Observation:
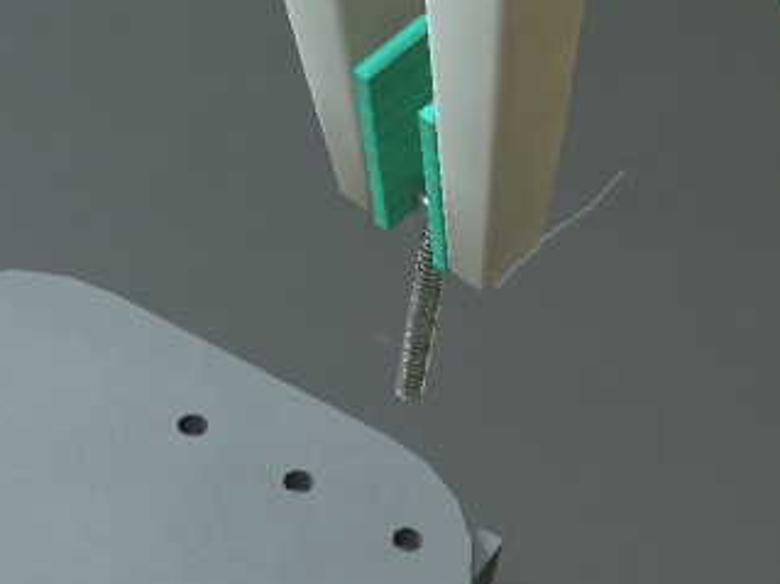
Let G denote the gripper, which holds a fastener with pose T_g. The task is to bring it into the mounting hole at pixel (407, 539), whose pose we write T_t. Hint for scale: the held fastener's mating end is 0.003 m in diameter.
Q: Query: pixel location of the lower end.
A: (408, 391)
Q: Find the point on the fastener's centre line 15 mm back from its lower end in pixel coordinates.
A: (428, 285)
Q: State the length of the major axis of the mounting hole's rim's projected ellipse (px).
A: 31 px
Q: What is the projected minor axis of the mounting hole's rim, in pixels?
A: 24 px
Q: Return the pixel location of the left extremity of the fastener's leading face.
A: (395, 388)
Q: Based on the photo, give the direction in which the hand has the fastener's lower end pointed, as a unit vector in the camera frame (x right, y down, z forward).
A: [-0.18, 0.67, 0.72]
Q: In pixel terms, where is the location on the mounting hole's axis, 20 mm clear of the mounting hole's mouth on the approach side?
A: (432, 416)
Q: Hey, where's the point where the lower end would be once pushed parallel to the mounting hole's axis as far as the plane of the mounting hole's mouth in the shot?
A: (391, 489)
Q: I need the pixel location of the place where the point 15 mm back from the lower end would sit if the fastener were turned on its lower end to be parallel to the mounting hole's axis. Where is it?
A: (428, 285)
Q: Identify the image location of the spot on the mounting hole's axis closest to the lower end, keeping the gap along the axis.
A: (427, 442)
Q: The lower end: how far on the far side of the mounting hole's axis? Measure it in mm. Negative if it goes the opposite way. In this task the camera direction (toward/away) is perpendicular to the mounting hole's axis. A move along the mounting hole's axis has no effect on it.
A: 7
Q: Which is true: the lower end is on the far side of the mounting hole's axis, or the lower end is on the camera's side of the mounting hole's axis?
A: Far side
